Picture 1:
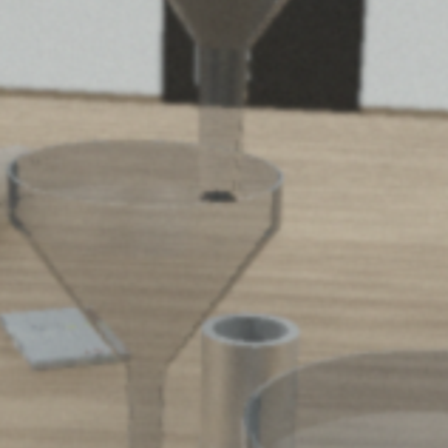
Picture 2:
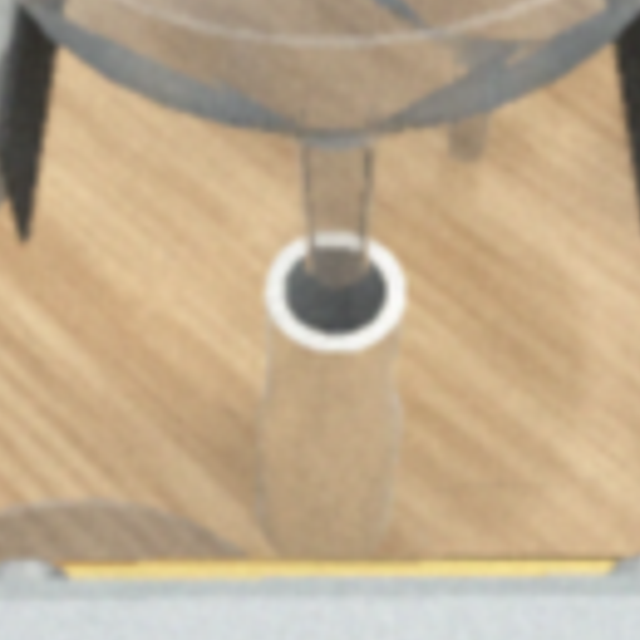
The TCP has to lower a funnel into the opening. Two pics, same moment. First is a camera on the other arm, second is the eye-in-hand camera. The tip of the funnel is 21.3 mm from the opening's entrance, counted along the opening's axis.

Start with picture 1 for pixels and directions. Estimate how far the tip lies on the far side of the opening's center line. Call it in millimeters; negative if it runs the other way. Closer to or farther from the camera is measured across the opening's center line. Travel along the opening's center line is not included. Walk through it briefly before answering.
Picture 1: tip at [218, 198], opening at [250, 329]
Picture 2: tip at [337, 260], opening at [335, 289]
Let g be the gap along the axis, d the offset away from picture 1's camera, and s the offset to the right in picture 1
s ≈ -6.3 mm
In picture 1 it looks 22.6 mm out along the axis: 0.94 g + 0.33 d = 22.6
In picture 2 it looks 3.2 mm out along the axis: 0.54 g - 0.65 d + 0.53 s = 3.2
Solving: g = 21.3 mm, d = 7.7 mm
Final answer: 7.7
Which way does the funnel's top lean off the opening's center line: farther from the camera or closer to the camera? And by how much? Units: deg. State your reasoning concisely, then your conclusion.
If it were straight, the funnel would be seen about 75° from end-on
It's seen about 77° from end-on
Its top leans 77 - 75 = 2° farther from the camera, so its tip points closer to the camera
Final answer: Farther, 2°
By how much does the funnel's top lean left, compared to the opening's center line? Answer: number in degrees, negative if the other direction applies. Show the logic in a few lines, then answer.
Tip at [218, 198]
30 mm back along its center line: [224, 23]
If it were straight, that would be at [222, 24]
The difference has a component of 1.7 px right
At about 5.95 px/mm, that's 1.7 / 5.95 = 0.3 mm
Its top leans asin(0.3 / 30) = 1° that way, so its tip points left
Final answer: -1
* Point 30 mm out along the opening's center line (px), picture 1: [256, 161]
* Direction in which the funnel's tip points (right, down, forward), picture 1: [-0.07, 0.94, 0.33]
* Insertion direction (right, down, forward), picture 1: [-0.07, 0.93, 0.37]
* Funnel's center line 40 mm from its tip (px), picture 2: [335, 24]
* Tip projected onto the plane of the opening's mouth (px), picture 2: [331, 360]
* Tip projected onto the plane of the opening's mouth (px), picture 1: [215, 313]
